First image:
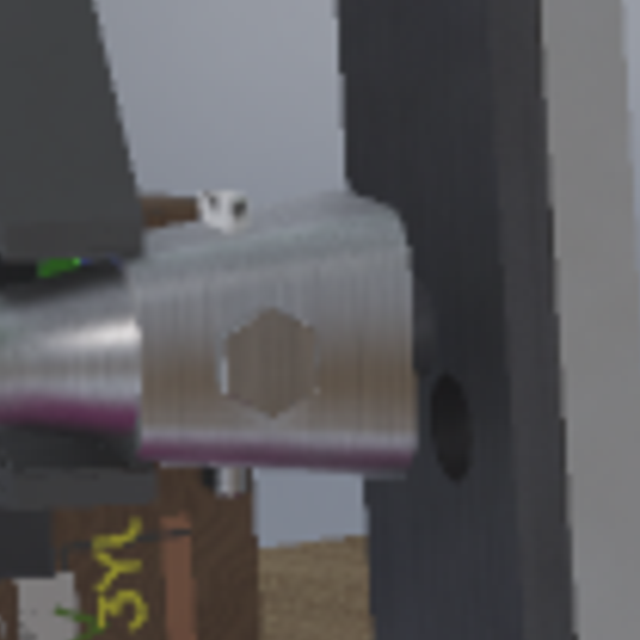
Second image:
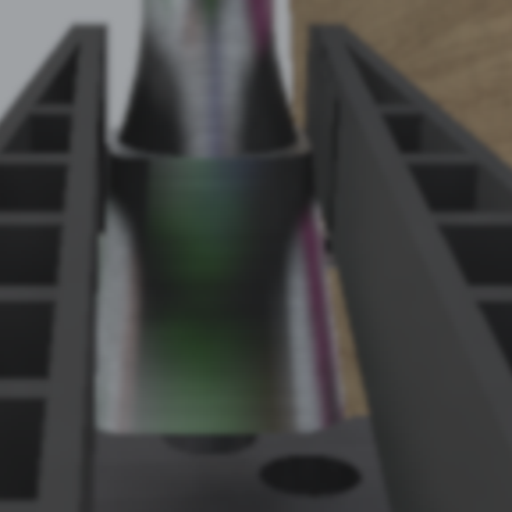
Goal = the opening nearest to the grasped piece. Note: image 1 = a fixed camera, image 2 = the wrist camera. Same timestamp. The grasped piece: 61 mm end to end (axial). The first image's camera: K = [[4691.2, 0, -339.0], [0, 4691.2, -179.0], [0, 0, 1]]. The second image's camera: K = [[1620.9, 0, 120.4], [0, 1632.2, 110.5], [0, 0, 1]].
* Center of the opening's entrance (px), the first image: [450, 427]
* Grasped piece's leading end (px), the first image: [416, 327]
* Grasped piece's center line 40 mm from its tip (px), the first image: [38, 357]
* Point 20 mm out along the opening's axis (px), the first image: [265, 443]
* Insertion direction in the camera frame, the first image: [0.97, -0.05, 0.22]
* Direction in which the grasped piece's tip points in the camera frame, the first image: [0.97, -0.05, 0.22]
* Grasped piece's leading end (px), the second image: [209, 436]
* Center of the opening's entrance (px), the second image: [310, 474]
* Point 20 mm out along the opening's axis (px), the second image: [311, 294]
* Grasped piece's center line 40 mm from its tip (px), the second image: [207, 67]
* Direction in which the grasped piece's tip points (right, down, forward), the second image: [0.01, 0.98, 0.19]
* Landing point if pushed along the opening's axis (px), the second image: [209, 470]
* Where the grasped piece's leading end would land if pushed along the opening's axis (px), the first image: [453, 324]
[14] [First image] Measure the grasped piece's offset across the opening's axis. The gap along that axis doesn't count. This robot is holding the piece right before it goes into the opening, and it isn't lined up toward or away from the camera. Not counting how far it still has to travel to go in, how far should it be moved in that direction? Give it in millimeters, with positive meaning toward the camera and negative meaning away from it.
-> -3 mm
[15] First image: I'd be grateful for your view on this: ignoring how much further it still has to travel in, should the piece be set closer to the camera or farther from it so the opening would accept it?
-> farther
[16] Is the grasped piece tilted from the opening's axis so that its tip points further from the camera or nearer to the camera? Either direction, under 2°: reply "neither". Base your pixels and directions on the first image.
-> neither
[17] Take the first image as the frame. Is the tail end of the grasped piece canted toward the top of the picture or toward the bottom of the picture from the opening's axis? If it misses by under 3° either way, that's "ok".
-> ok
